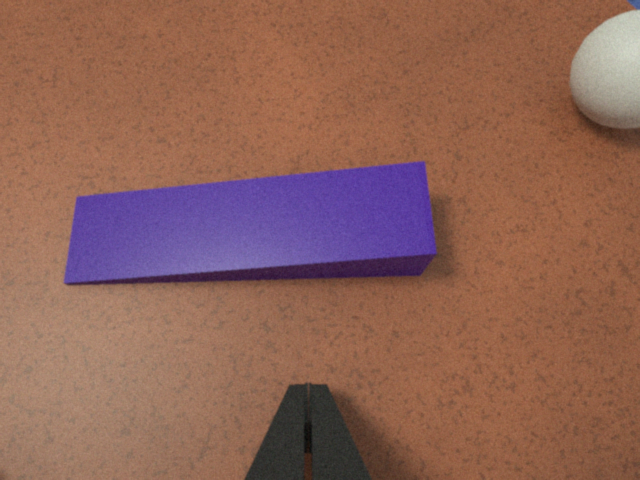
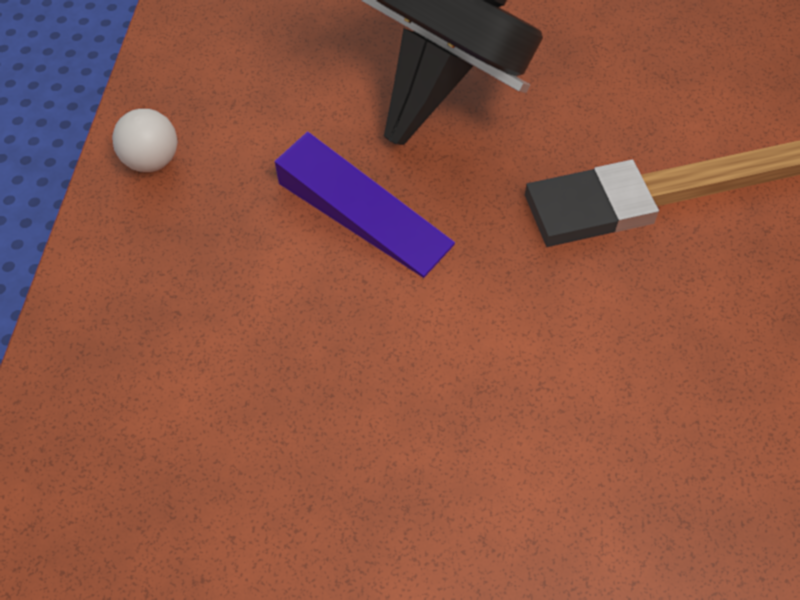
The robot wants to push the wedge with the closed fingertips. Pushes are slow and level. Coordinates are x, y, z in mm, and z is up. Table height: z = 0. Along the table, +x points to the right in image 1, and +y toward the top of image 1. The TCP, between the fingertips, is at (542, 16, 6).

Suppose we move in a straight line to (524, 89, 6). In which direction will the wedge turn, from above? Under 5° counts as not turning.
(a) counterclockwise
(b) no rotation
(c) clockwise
c
